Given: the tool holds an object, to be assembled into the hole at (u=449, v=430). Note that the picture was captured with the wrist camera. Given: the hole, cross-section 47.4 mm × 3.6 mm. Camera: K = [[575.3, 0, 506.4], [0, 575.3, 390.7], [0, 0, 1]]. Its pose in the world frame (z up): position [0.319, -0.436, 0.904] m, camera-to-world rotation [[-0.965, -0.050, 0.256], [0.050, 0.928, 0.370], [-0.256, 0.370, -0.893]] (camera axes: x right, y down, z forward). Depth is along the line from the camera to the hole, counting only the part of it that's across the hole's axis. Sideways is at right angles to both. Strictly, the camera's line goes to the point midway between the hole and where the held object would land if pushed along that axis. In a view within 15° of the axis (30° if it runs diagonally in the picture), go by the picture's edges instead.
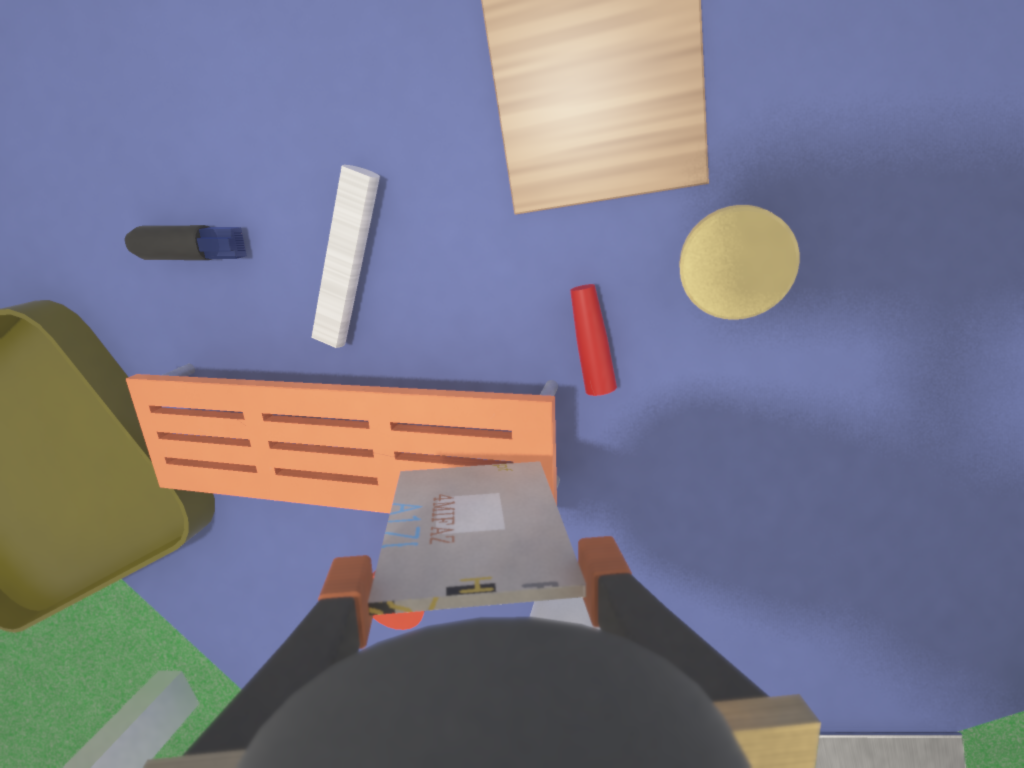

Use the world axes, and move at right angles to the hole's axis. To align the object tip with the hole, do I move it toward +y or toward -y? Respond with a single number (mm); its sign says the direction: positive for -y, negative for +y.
6
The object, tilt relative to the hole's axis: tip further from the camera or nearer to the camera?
Further
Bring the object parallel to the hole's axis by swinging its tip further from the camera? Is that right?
No
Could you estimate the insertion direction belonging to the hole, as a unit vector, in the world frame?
[0.00, 0.00, -1.00]
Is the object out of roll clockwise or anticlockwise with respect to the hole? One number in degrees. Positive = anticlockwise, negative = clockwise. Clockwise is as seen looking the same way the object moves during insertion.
0
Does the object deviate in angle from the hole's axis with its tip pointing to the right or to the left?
Left
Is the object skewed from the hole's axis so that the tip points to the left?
Yes
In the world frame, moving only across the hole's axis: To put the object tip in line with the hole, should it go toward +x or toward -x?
+x
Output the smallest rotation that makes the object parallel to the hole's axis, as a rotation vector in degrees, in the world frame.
[-7, 20, 0]
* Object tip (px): (471, 470)
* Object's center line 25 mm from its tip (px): (473, 502)
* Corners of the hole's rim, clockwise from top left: (389, 422), (511, 430), (512, 439), (391, 430)
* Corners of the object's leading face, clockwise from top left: (400, 470), (540, 461), (540, 469), (401, 479)
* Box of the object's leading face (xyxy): [400, 461, 540, 479]
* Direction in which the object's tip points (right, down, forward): [-0.08, -0.25, 0.96]
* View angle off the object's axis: 22°
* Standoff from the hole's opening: 17 mm
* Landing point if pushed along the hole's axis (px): (485, 447)
